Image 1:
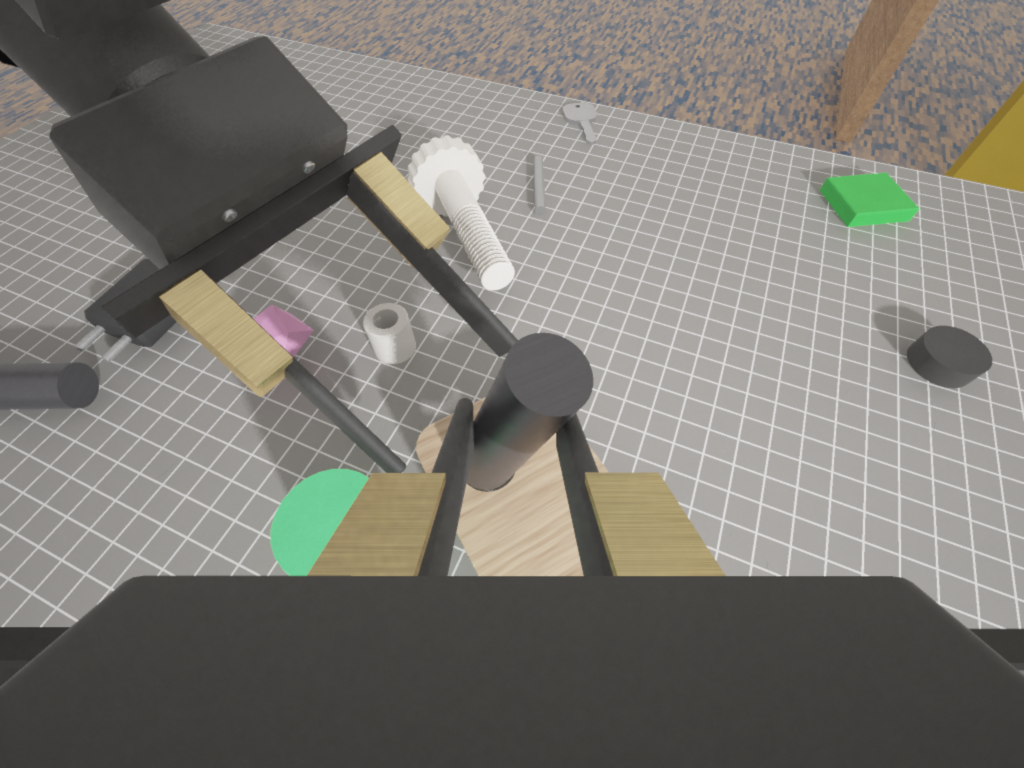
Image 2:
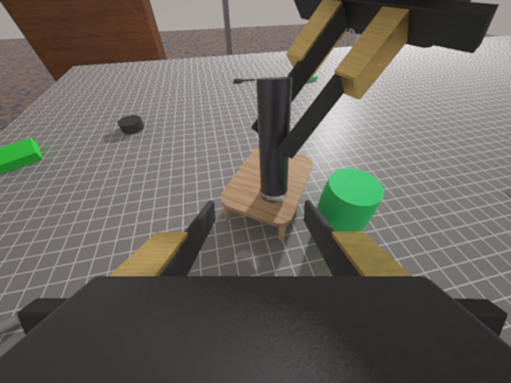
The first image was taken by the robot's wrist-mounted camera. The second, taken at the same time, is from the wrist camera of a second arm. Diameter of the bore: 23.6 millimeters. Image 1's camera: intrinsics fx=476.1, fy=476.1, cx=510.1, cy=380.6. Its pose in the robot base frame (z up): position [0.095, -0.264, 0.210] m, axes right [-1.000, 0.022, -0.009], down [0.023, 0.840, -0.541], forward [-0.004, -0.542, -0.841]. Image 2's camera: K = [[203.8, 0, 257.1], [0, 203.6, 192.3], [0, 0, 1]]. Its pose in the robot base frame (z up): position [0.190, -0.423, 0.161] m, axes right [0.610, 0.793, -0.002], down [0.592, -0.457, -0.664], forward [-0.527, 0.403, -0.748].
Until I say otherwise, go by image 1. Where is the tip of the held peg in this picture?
(485, 461)
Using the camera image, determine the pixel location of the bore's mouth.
(488, 464)
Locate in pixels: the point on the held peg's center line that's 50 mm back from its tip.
(516, 418)
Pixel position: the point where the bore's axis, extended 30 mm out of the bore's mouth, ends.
(483, 430)
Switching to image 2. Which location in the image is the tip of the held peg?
(274, 189)
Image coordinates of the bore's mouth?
(272, 192)
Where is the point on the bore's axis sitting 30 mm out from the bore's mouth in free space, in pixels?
(274, 166)
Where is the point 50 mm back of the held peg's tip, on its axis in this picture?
(274, 130)
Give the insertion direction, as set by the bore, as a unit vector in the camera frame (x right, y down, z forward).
[0.00, 0.66, 0.75]
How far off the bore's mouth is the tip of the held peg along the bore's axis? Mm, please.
4.3 mm
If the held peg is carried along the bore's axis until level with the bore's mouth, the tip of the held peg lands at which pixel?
(273, 192)
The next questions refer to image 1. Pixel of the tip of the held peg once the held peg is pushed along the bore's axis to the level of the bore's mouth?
(486, 465)
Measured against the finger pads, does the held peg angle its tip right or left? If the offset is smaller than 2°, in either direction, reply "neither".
Left
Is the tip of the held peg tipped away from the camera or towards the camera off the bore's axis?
Away
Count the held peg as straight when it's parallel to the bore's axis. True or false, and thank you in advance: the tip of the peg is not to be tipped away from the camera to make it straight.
True
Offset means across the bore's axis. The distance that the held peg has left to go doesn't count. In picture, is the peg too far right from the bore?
No
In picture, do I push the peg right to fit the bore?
Yes
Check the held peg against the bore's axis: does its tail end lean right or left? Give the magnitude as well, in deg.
Right, 13°
